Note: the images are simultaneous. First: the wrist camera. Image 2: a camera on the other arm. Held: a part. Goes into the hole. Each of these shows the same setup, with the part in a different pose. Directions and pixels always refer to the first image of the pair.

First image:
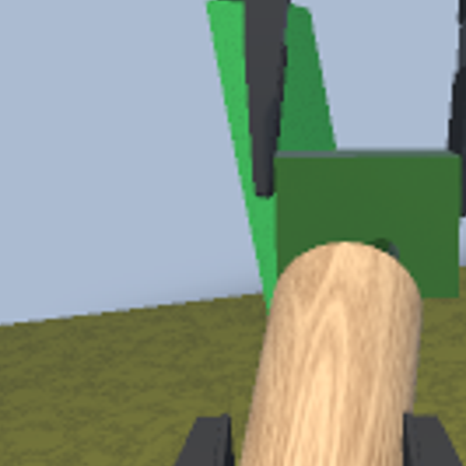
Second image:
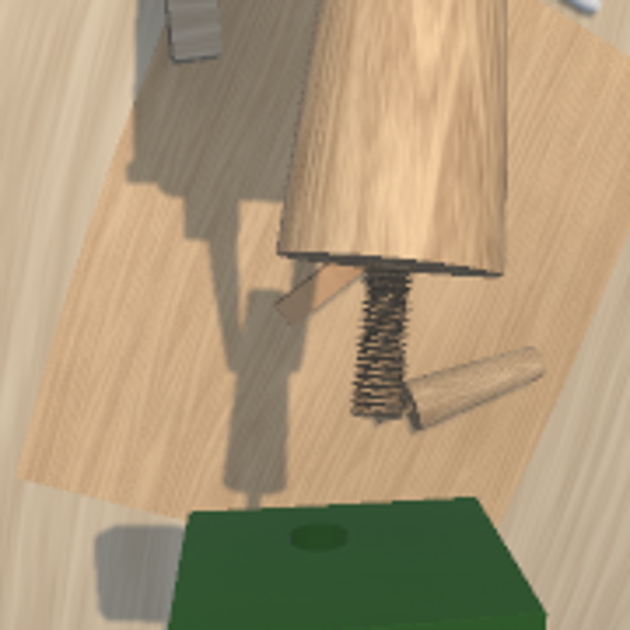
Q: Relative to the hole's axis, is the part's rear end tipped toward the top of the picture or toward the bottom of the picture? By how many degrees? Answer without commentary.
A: down, 10 deg

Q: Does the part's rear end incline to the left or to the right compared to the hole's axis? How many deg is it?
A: left, 7 deg

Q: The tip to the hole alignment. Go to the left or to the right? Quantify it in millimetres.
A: right, 6 mm

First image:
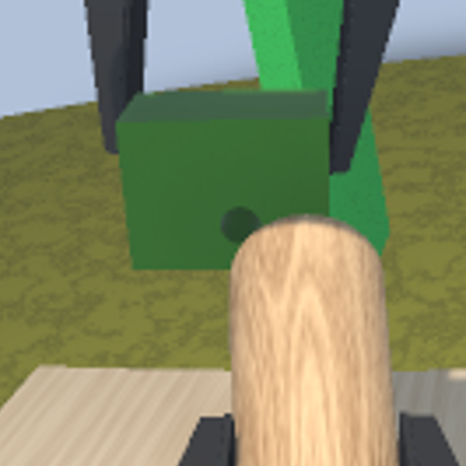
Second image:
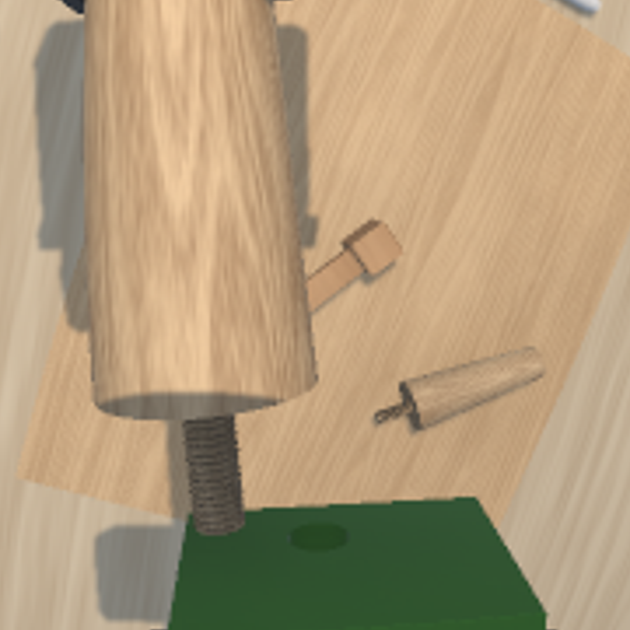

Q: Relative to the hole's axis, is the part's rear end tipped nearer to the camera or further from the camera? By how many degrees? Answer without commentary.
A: further, 1 deg

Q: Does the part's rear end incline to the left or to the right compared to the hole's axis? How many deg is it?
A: right, 2 deg

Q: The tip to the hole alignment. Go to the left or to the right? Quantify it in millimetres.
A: left, 11 mm

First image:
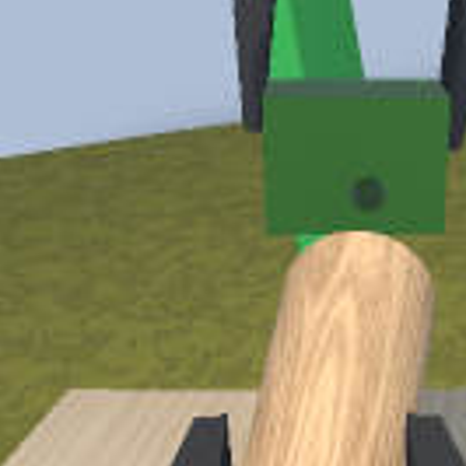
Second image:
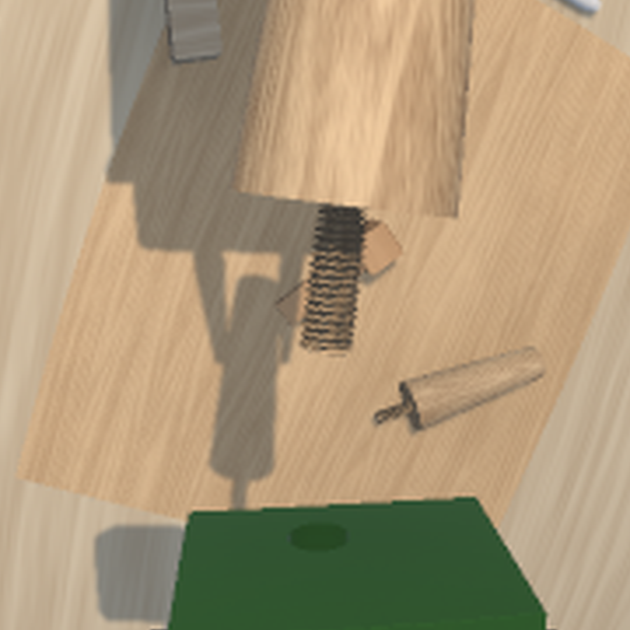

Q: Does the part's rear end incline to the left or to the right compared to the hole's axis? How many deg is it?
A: left, 8 deg

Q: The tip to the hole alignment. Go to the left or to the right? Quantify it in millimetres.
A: right, 2 mm

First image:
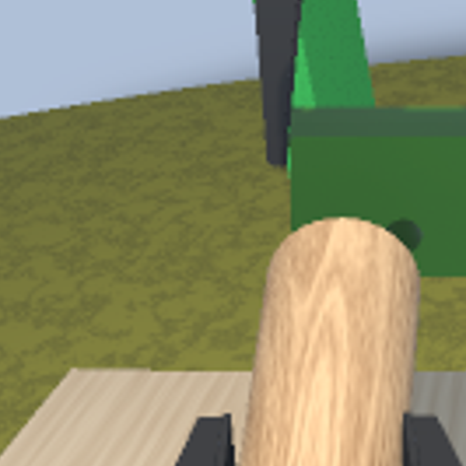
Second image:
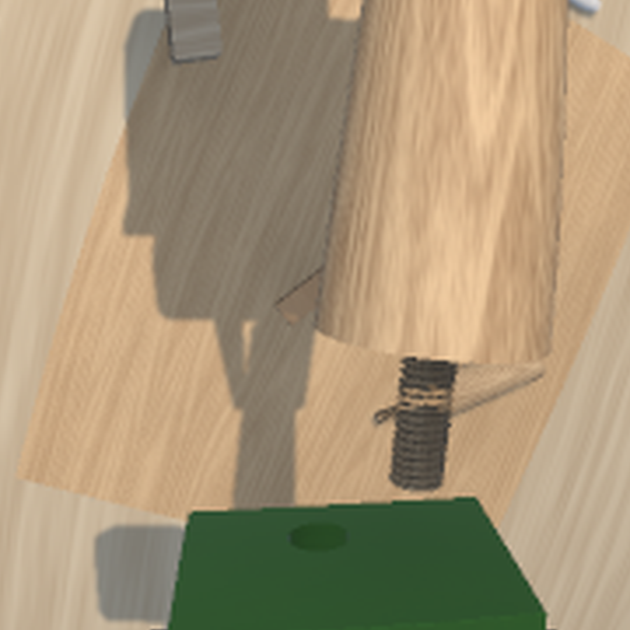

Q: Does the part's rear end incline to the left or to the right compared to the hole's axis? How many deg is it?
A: left, 5 deg

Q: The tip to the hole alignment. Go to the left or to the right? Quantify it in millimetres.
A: right, 10 mm

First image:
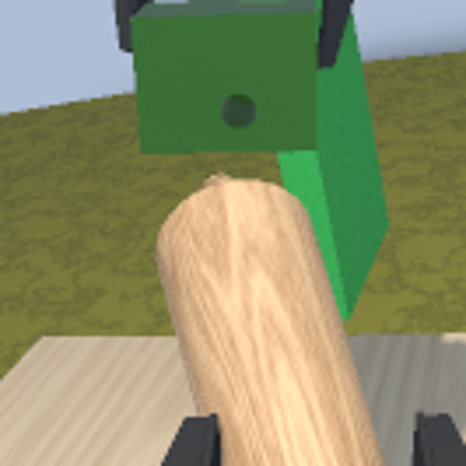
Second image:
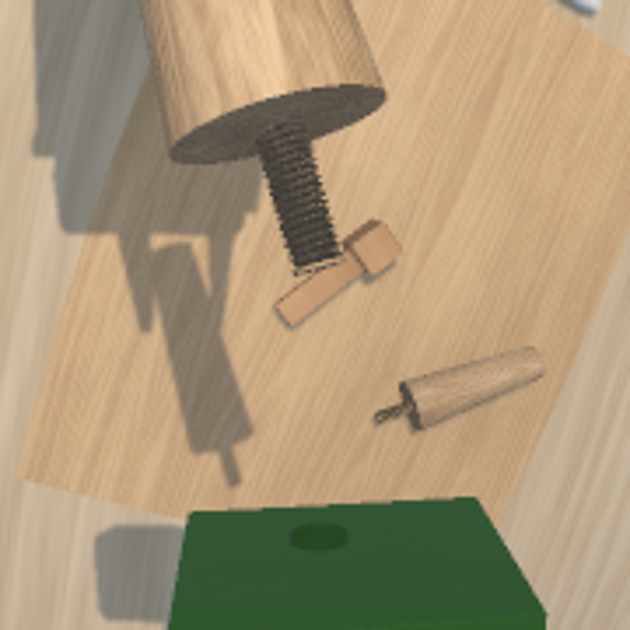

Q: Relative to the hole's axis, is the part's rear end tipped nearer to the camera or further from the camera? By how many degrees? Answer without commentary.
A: further, 7 deg

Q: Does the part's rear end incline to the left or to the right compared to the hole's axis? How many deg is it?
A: right, 17 deg
